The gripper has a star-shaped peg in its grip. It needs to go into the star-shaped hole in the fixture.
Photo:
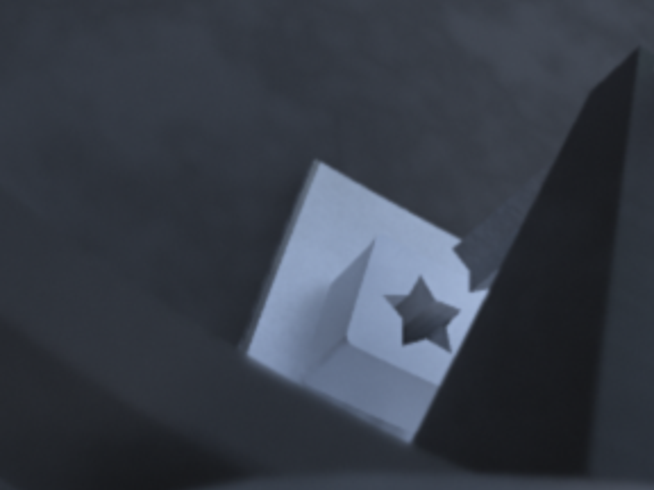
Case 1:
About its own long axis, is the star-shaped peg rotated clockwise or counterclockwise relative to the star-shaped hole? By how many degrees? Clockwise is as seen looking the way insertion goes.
clockwise, 3 deg
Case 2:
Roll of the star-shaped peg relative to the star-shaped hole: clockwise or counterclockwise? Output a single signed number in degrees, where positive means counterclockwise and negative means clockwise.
-3
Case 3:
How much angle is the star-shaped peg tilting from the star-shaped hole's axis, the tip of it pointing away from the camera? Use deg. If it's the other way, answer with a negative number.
-4
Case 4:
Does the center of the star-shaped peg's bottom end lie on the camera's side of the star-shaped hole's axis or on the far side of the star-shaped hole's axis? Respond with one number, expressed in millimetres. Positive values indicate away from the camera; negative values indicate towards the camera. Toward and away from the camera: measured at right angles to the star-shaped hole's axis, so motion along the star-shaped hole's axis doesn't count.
-1
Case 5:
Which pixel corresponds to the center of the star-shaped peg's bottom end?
(486, 269)
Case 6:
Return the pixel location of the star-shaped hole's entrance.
(424, 315)
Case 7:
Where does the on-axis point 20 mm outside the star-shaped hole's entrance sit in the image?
(493, 258)
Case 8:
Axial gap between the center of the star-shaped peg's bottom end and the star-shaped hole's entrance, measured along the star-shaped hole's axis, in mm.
19 mm
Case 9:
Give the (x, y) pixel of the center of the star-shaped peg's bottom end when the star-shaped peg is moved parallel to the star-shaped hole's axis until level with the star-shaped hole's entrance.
(421, 322)
